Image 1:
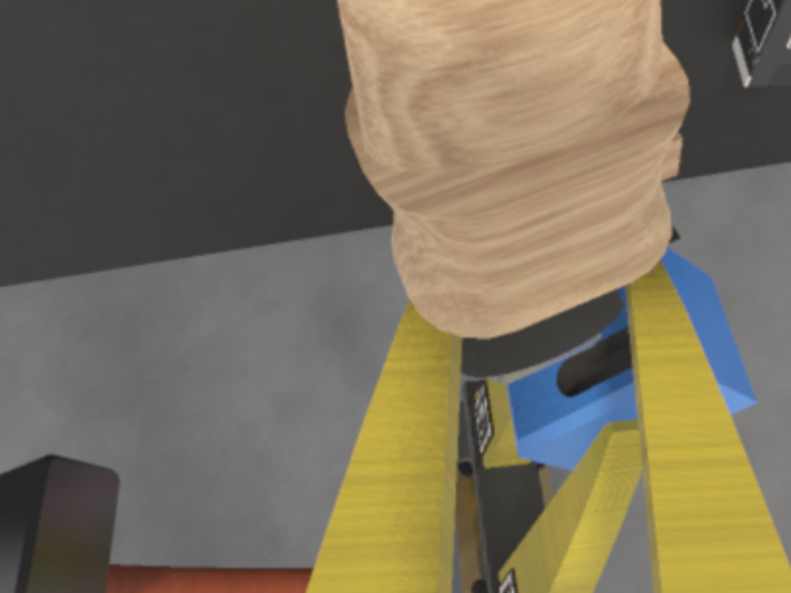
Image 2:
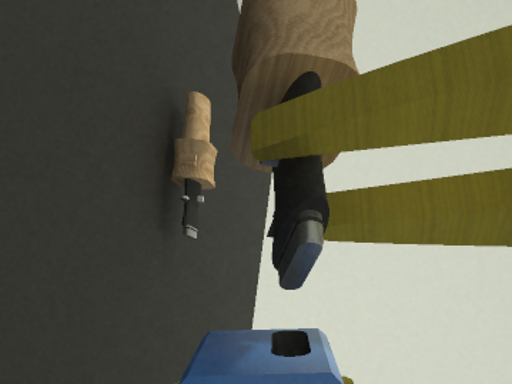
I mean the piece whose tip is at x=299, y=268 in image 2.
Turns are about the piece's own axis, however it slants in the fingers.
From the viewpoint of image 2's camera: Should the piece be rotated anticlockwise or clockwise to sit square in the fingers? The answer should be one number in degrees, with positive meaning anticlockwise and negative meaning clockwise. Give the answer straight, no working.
23
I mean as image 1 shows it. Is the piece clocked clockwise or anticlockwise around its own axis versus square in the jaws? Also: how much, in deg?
anticlockwise, 23°
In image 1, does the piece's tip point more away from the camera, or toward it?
away
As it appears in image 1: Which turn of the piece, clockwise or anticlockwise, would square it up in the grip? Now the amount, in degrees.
clockwise, 23°
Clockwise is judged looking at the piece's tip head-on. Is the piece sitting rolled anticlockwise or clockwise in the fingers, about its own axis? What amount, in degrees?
clockwise, 23°
